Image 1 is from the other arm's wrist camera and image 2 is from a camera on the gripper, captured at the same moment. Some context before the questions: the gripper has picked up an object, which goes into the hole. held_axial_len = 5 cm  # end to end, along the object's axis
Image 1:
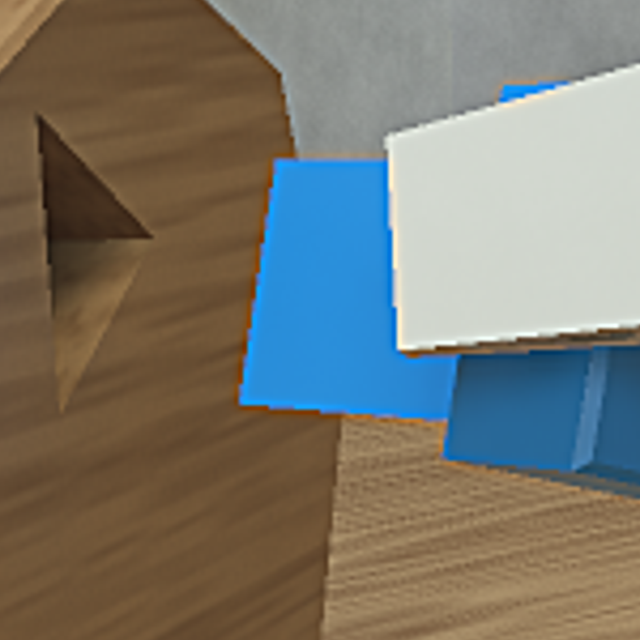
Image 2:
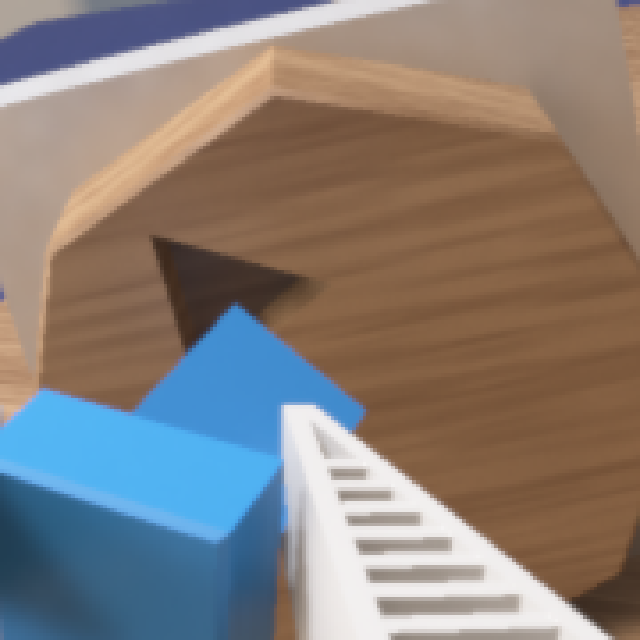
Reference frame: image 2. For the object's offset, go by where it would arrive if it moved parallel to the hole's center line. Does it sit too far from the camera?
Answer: Yes.

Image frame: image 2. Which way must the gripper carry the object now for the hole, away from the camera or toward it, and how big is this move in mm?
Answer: Toward the camera, 2.6 mm.

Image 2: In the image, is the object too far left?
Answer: No

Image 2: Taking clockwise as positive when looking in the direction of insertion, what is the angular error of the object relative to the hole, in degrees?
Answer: 17°

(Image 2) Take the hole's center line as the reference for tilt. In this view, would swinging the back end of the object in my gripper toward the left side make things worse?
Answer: Yes

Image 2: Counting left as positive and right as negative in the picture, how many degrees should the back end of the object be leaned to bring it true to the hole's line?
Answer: -23°

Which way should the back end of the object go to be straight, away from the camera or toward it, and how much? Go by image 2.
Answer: Toward the camera, 7 degrees.

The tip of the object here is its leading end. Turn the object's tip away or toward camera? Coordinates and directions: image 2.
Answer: away

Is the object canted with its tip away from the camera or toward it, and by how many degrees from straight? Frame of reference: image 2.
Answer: Tip toward the camera, 7°
